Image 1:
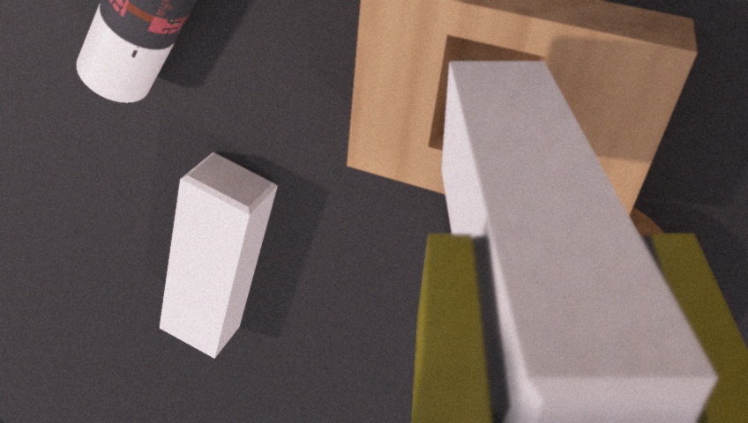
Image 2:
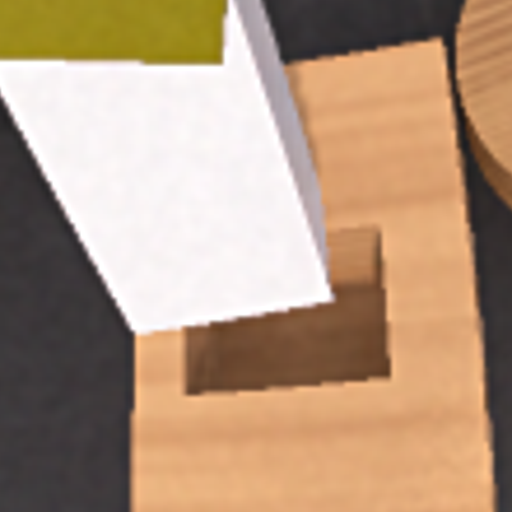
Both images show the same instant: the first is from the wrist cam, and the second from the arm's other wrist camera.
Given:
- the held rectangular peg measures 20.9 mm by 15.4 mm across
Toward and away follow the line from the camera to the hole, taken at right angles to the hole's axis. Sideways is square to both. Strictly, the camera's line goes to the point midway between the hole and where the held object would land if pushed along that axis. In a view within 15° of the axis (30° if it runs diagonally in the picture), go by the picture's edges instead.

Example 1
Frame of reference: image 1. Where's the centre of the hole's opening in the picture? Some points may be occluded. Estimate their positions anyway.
(482, 105)
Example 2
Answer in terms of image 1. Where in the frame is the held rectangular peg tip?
(488, 115)
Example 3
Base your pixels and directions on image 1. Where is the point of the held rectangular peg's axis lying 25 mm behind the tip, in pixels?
(514, 196)
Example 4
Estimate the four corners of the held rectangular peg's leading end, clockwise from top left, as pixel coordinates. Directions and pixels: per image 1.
(455, 65), (534, 65), (519, 160), (448, 160)
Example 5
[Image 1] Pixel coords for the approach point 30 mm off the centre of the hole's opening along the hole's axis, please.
(440, 181)
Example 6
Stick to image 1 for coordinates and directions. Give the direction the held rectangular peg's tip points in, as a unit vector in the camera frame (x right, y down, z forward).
[0.00, -0.59, 0.81]
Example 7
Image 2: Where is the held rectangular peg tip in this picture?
(234, 267)
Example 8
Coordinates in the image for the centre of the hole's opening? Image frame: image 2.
(283, 311)
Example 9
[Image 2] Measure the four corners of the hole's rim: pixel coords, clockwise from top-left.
(184, 247), (380, 223), (391, 378), (184, 395)
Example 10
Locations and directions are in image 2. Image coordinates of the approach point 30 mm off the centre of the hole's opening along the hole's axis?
(209, 229)
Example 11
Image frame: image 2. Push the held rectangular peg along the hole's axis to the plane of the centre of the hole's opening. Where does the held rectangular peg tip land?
(256, 291)
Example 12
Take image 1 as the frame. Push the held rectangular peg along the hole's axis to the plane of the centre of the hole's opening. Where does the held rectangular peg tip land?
(500, 93)
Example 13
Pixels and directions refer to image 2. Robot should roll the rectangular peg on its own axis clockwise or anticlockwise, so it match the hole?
clockwise
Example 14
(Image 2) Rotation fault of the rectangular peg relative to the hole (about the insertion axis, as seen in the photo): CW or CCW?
CCW
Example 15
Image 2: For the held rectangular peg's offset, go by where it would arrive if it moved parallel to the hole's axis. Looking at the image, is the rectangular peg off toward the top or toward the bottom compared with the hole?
It's off toward the top of the image.
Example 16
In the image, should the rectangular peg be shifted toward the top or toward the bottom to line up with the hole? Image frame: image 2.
Toward the bottom
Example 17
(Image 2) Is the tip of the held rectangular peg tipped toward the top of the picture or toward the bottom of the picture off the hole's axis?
Down
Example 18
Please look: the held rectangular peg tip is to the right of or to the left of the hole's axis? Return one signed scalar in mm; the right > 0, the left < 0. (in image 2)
-3
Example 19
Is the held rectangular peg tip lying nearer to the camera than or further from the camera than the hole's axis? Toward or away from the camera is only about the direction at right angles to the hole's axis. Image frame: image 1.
Nearer
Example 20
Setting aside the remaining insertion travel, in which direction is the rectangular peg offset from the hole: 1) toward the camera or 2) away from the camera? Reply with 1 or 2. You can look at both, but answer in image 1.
1
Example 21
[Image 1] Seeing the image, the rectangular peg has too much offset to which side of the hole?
The right
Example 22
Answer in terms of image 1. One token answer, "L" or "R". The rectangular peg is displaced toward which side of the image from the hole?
R
